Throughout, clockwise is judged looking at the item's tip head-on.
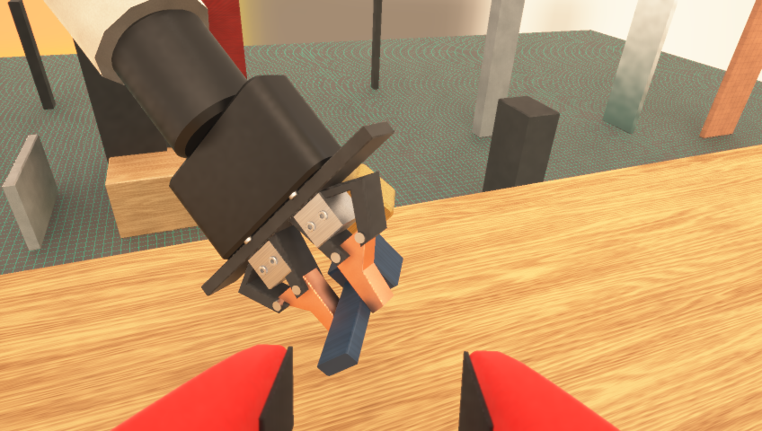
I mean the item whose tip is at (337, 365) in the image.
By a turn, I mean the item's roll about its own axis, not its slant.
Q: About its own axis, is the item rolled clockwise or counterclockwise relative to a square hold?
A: clockwise
